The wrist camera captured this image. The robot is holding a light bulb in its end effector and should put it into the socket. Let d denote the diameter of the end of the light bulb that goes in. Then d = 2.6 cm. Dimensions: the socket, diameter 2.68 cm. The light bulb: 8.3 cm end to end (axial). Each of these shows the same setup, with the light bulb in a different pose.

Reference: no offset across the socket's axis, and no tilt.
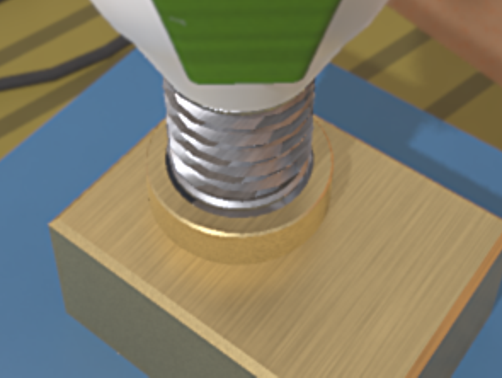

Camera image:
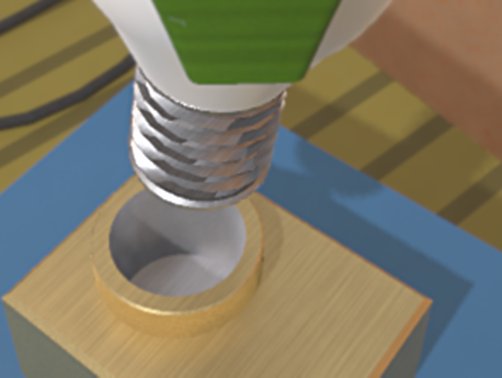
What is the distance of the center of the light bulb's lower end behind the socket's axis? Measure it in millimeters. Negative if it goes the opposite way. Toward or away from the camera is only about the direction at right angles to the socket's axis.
-1
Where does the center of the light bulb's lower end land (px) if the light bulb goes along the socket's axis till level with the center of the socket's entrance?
(201, 237)
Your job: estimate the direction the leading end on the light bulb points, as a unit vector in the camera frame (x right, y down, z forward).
[-0.14, 0.77, 0.63]
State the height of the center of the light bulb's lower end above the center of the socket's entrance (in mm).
25

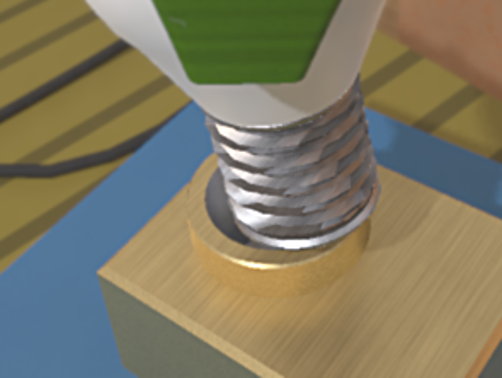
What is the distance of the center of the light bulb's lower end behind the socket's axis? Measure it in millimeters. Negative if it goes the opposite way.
-11
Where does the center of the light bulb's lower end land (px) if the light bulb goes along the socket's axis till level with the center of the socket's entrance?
(309, 236)
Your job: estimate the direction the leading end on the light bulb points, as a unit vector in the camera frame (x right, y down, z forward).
[0.21, 0.86, 0.46]
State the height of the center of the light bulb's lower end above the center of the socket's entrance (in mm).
9

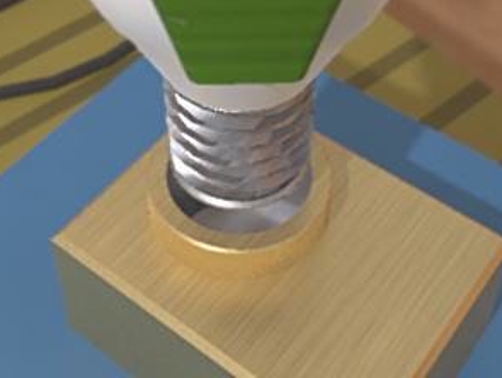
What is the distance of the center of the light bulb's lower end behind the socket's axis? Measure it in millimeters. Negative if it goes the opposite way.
0
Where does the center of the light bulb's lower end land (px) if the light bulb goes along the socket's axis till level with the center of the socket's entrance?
(239, 170)
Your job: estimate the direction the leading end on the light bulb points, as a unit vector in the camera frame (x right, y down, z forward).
[0.00, 0.77, 0.64]
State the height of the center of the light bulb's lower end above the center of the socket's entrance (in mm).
4

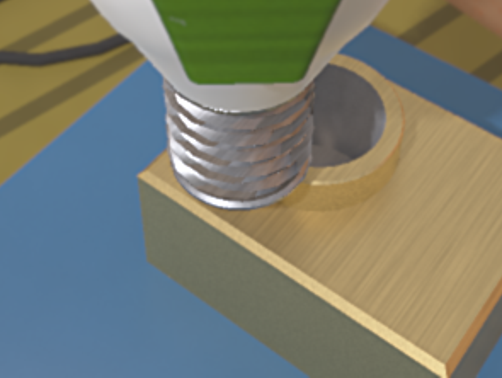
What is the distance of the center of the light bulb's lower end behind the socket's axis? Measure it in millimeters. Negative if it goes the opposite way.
-14
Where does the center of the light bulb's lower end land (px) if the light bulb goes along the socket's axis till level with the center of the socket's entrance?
(239, 167)
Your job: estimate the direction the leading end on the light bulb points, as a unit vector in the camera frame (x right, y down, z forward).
[0.00, 0.77, 0.64]
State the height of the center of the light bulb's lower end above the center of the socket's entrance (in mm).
3
